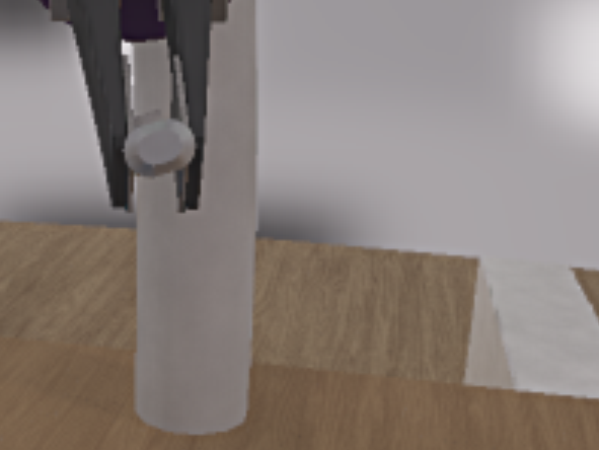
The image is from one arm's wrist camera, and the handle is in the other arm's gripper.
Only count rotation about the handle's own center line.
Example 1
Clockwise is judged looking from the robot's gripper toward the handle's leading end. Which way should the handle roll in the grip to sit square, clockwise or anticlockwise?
Anticlockwise
